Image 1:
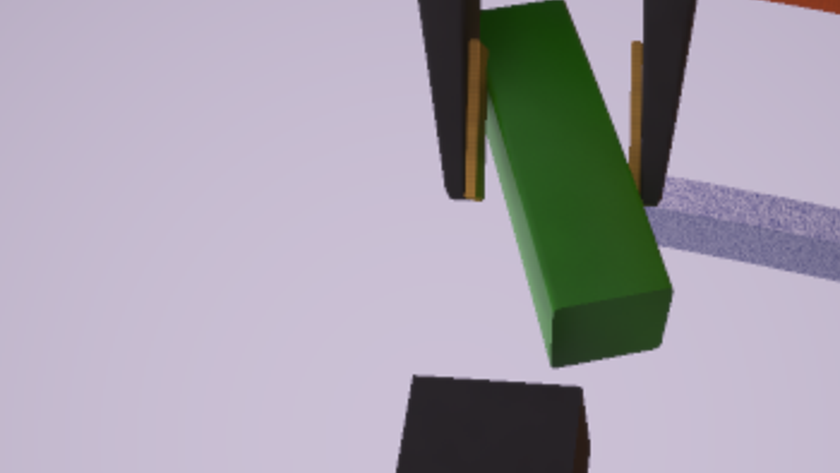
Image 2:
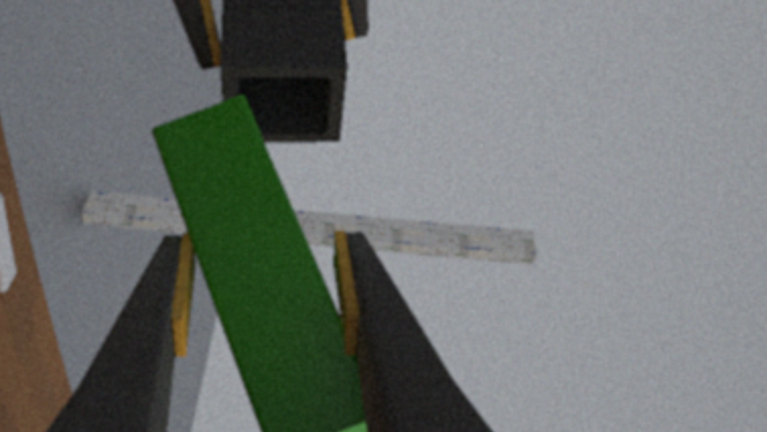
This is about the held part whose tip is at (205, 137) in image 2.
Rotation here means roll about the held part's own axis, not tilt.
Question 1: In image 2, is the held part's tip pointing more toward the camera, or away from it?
Away
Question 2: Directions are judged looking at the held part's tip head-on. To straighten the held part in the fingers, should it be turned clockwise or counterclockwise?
Counterclockwise
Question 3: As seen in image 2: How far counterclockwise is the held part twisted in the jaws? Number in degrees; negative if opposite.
6
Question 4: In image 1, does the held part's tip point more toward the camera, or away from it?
Toward
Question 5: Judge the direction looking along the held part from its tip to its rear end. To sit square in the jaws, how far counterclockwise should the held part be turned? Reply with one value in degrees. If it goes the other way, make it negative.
6
